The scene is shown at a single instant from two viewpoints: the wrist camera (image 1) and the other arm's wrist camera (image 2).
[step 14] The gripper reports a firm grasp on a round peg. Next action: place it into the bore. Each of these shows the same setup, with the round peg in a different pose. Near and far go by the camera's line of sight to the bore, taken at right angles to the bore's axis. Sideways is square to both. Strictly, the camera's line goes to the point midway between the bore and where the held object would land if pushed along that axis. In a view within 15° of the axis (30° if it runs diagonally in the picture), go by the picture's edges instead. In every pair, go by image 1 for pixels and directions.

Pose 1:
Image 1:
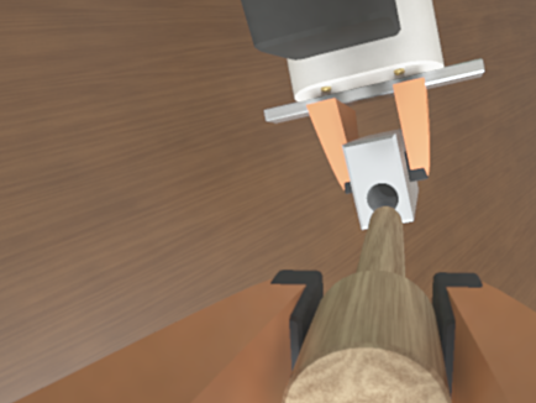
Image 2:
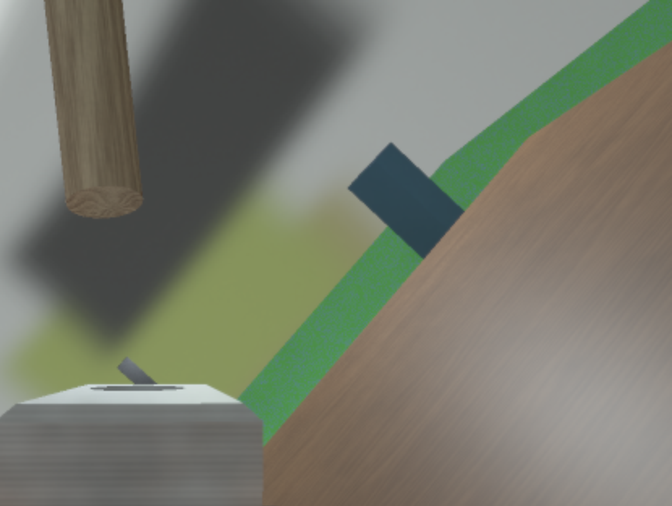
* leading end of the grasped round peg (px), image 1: (385, 222)
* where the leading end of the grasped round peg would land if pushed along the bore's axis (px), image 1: (394, 201)

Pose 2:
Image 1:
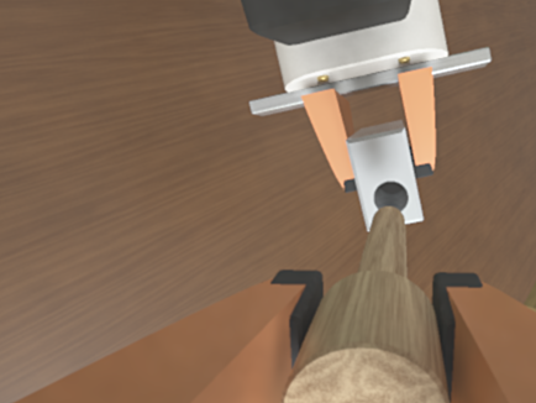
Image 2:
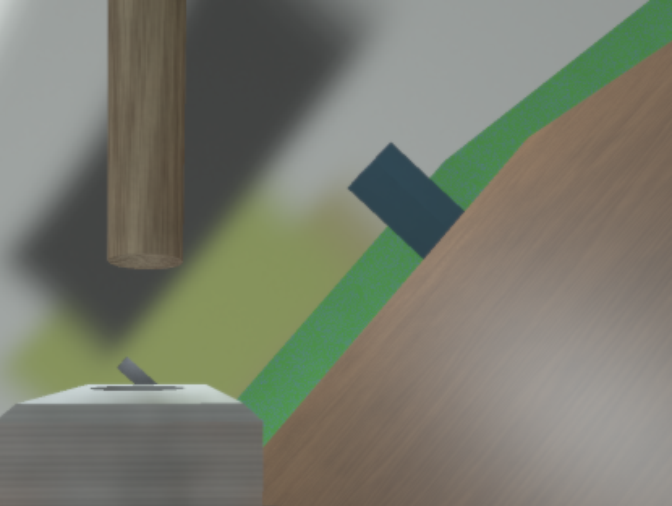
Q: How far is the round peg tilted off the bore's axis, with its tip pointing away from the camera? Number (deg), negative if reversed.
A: 1
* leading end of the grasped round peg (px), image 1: (388, 222)
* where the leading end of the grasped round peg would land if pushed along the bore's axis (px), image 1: (389, 204)

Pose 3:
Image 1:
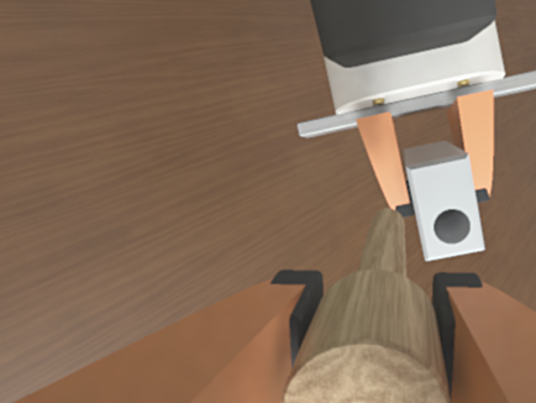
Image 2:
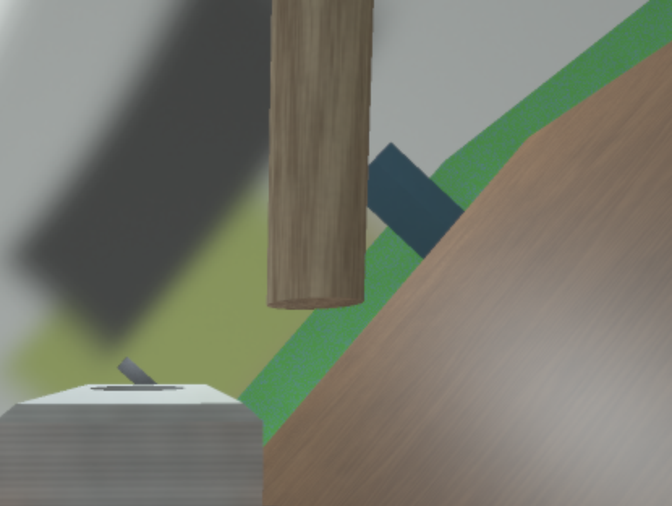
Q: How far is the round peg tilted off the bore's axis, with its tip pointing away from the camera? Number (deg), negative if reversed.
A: 1
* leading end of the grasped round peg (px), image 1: (387, 224)
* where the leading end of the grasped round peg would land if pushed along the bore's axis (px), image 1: (388, 214)

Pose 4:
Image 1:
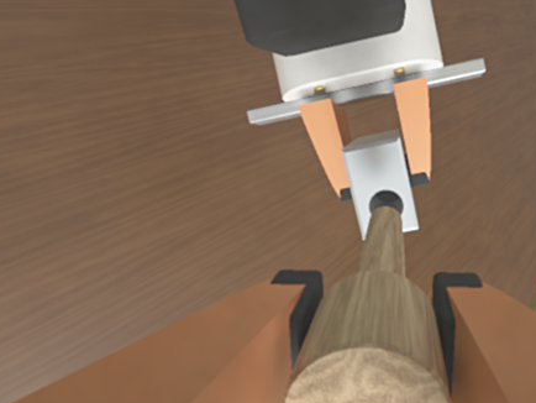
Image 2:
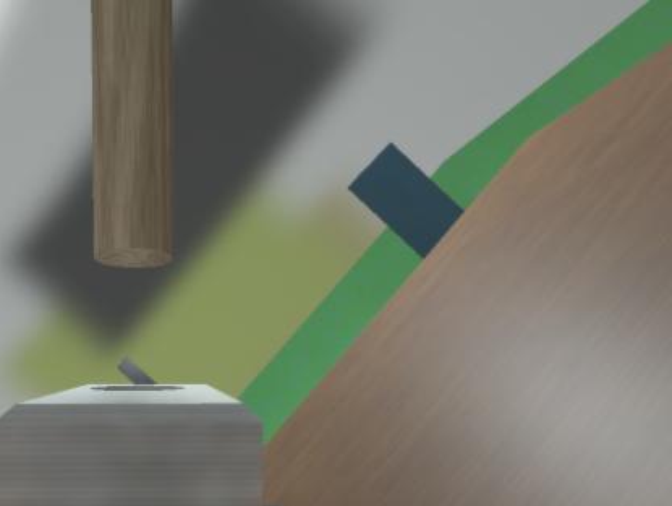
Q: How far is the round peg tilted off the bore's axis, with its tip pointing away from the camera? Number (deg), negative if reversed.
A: 0
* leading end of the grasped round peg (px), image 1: (385, 222)
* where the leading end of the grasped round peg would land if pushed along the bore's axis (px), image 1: (387, 206)

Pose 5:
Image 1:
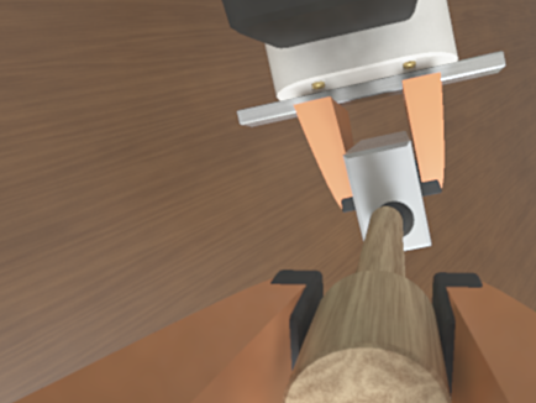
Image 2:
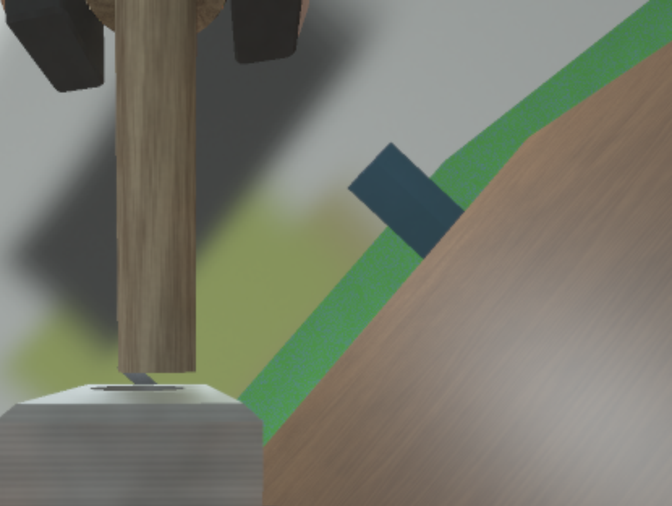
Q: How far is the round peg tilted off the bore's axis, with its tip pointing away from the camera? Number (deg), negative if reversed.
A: 0
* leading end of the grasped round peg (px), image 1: (385, 222)
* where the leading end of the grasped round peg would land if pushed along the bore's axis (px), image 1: (386, 220)

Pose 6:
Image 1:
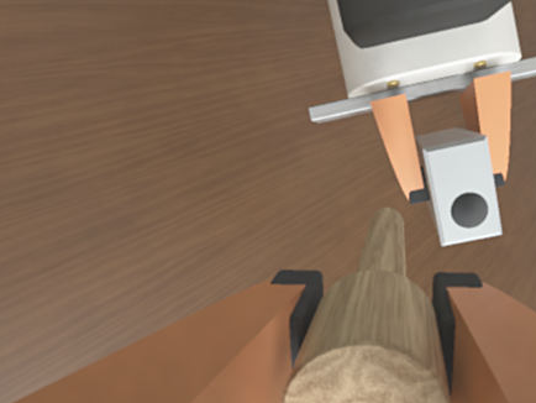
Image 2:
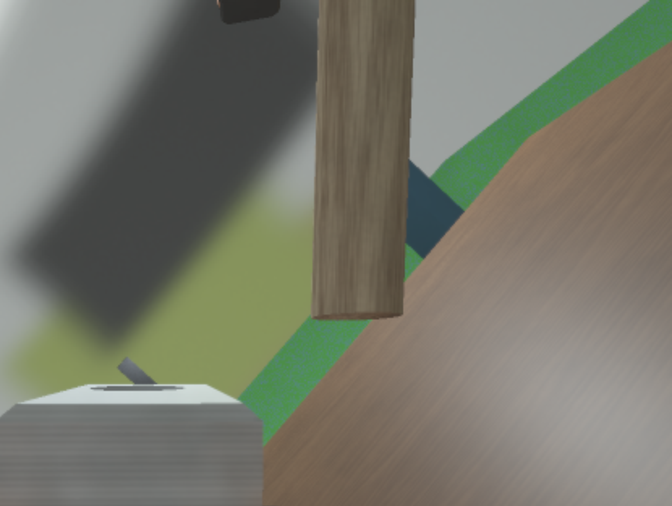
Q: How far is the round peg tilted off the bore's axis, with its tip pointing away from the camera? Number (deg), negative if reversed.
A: 1
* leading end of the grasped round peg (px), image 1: (387, 223)
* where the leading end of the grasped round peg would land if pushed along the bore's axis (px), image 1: (387, 214)
